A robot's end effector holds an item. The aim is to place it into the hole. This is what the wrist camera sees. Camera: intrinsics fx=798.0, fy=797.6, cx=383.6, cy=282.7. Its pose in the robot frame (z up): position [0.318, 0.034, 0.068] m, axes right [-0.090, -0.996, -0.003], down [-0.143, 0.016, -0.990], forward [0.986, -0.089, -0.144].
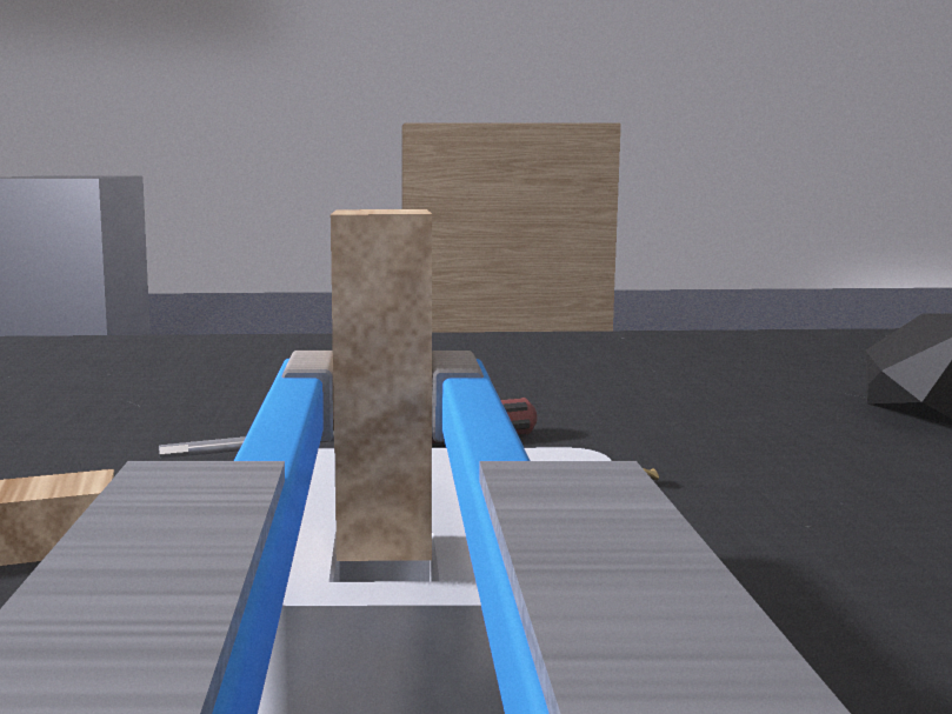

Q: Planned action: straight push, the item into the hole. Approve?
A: Yes. It's lined up and straight, so guide it straight in.
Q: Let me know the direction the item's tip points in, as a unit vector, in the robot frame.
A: [-0.01, 0.00, -1.00]
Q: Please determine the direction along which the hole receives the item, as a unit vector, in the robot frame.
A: [0.00, 0.00, -1.00]
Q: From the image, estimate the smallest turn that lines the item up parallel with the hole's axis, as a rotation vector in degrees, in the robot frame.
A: [0, 0, 0]
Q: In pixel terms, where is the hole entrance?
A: (384, 555)
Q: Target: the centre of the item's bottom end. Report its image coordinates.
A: (384, 538)
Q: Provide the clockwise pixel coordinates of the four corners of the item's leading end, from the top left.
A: (341, 519), (426, 519), (431, 560), (336, 561)
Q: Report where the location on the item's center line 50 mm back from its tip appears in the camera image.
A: (381, 290)
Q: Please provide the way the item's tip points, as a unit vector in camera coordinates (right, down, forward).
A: [0.01, 0.99, 0.14]
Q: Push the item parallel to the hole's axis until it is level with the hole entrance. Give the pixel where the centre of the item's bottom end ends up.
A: (384, 555)
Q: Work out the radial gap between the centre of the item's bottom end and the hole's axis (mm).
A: 0.2 mm
